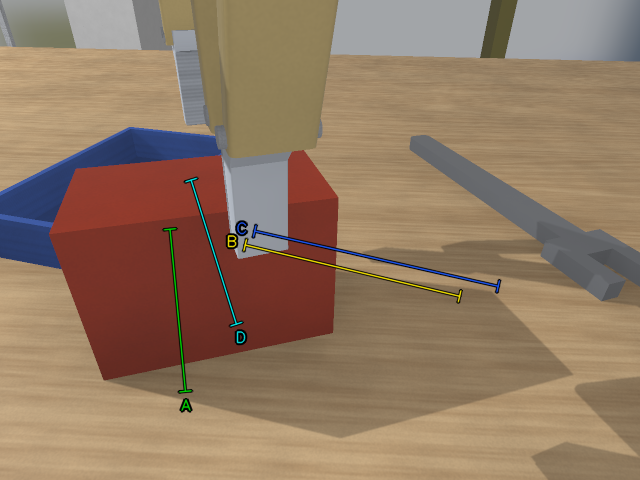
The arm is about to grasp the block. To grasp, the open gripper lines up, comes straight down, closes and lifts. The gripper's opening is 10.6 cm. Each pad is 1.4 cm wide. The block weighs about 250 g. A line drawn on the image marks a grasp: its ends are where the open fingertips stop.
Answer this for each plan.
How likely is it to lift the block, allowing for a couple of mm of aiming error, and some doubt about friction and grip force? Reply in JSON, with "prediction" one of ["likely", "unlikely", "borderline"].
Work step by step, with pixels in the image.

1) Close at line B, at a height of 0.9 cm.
Open fingertips: [245, 245] and [459, 296]
Way in: clear.
The fingers overlap it by 5.4 cm from their tips.
They meet a corner or a slope.
That's too steep for friction to hold.
Answer: {"prediction": "unlikely"}
